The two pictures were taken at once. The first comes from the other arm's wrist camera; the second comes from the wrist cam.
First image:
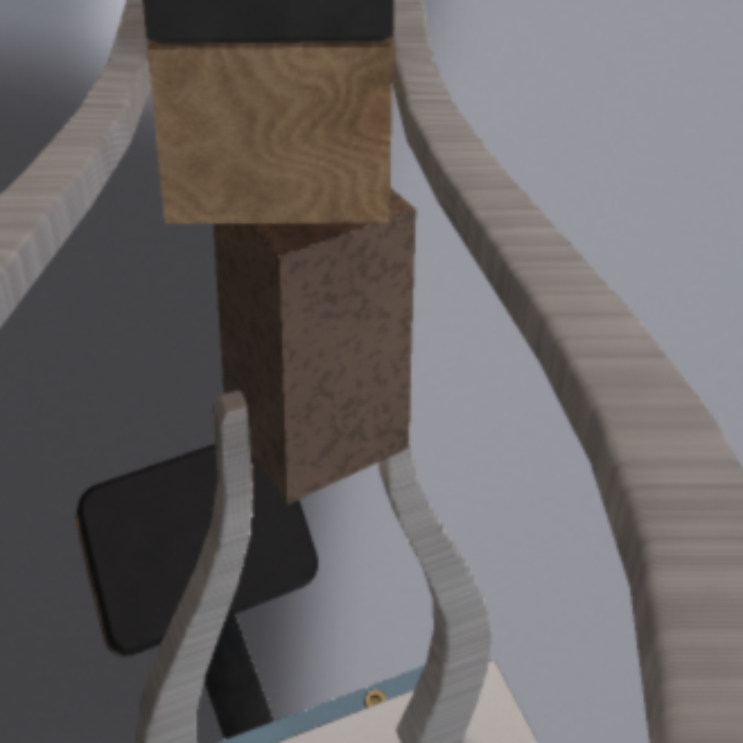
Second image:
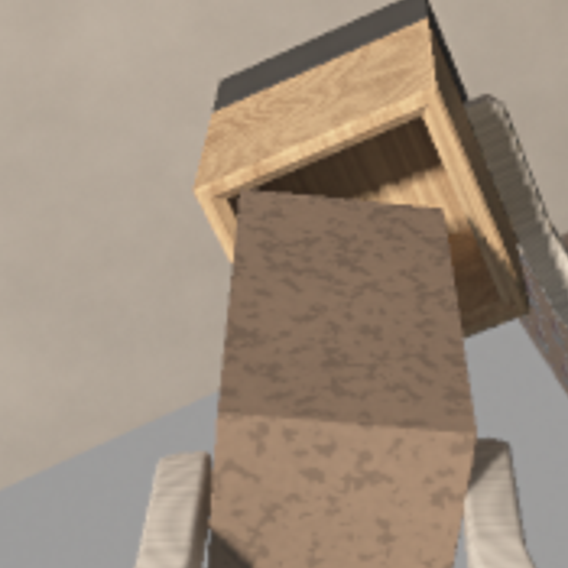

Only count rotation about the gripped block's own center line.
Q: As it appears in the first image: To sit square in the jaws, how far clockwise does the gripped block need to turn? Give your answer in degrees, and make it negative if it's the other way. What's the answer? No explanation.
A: 10
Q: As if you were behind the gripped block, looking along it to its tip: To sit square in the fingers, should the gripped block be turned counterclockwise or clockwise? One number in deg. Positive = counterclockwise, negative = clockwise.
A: 10
